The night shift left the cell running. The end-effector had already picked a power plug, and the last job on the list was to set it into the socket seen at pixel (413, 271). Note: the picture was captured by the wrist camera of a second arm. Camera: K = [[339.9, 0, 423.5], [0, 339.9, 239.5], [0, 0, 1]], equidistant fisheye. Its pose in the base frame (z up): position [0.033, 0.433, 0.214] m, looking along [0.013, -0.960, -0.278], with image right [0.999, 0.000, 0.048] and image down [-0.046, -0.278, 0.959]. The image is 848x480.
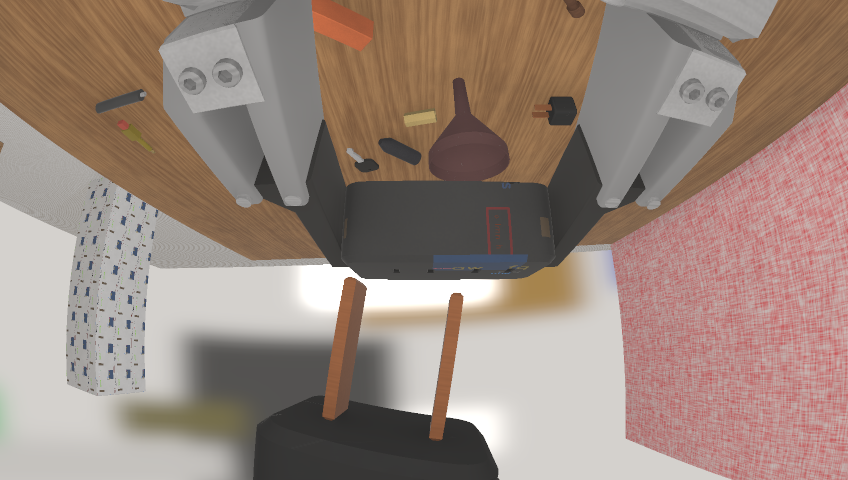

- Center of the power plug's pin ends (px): (405, 288)
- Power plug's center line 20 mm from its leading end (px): (381, 442)
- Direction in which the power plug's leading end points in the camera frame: [0.15, -0.95, 0.26]
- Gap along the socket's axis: 16.7 mm
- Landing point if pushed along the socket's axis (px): (407, 167)
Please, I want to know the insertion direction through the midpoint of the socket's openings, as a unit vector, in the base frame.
[0.05, 0.01, -1.00]
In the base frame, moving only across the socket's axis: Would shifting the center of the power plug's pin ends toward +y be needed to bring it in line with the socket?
No
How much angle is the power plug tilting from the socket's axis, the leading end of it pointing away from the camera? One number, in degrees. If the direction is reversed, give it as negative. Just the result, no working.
0
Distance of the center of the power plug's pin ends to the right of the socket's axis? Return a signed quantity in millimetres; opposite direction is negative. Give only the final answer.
-1.4
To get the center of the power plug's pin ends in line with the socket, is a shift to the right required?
Yes
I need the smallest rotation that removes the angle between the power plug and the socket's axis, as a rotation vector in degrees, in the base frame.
[0, 9, 0]
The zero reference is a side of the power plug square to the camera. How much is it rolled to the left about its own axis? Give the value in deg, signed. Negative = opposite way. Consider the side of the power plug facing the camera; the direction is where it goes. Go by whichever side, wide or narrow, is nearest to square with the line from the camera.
7
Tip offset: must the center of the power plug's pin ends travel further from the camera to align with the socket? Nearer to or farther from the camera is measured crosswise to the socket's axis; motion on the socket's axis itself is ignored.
Yes
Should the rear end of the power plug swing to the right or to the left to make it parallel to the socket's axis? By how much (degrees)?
Right, 8°
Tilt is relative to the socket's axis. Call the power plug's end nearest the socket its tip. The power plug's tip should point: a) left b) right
a
